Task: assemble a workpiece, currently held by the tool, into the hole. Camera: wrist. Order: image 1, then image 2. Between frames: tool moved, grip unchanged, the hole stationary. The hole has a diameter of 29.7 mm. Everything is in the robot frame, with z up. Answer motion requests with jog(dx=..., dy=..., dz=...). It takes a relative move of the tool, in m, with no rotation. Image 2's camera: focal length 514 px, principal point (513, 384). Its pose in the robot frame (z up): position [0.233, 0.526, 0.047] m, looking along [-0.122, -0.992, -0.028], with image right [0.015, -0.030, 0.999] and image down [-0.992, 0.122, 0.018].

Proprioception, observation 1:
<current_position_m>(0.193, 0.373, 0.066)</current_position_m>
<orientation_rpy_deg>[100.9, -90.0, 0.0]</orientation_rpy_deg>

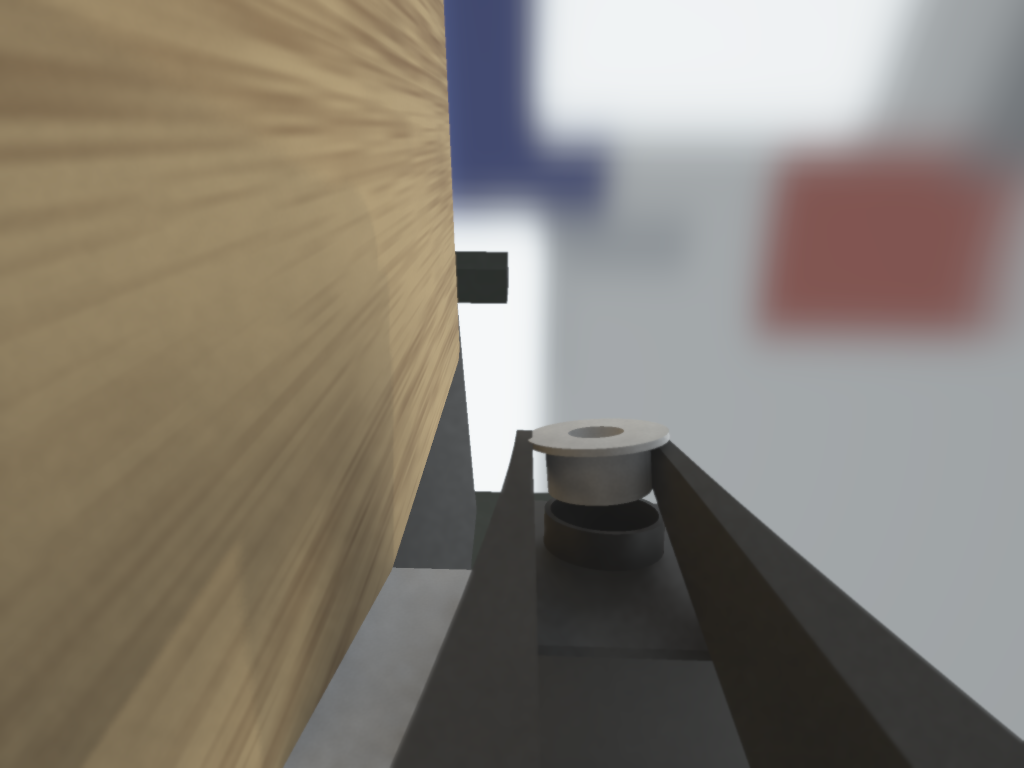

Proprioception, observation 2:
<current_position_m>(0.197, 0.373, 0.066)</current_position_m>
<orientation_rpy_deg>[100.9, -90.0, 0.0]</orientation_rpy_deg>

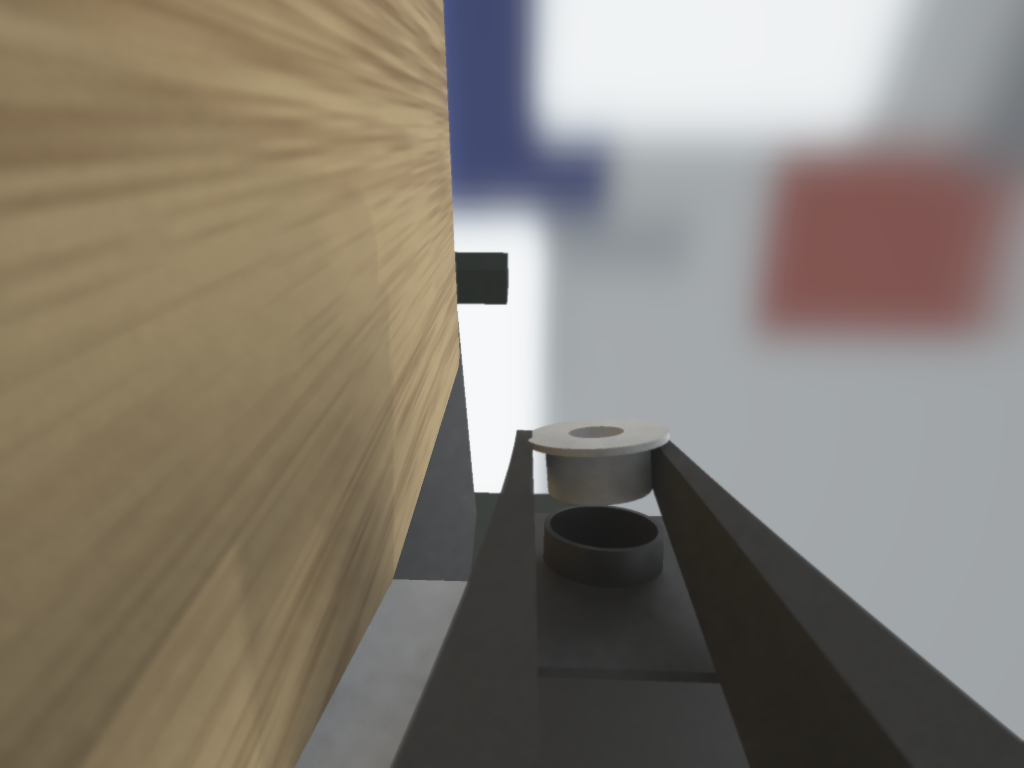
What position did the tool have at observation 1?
(0.193, 0.373, 0.066)
